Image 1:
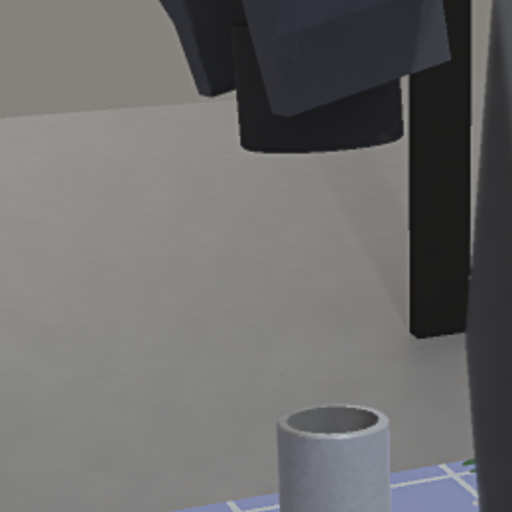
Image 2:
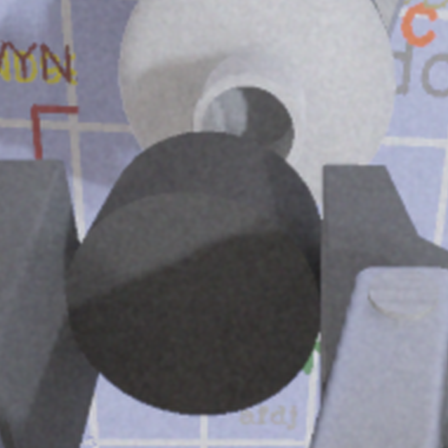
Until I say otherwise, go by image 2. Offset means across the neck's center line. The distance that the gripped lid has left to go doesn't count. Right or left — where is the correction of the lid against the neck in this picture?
Right

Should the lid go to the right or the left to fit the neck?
It should go to the right.

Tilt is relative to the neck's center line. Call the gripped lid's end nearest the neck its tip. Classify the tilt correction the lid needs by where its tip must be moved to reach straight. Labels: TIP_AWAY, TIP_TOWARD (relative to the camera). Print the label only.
TIP_AWAY
